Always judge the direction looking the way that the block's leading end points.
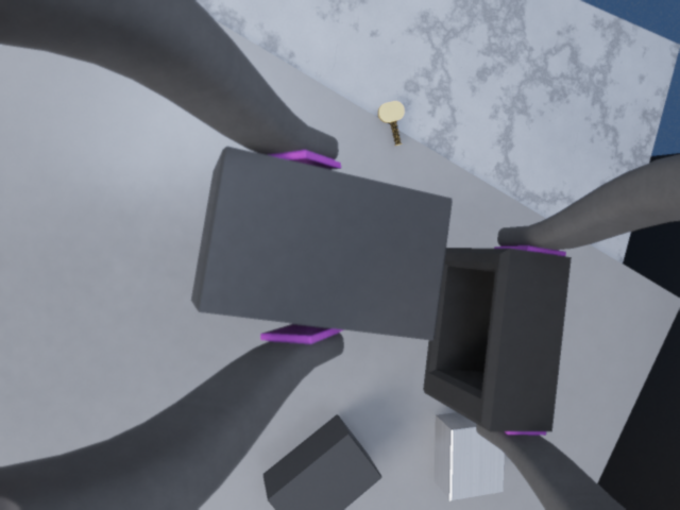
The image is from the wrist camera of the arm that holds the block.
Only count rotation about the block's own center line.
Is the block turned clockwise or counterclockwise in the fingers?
counterclockwise
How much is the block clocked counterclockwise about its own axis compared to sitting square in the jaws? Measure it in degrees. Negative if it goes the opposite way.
2
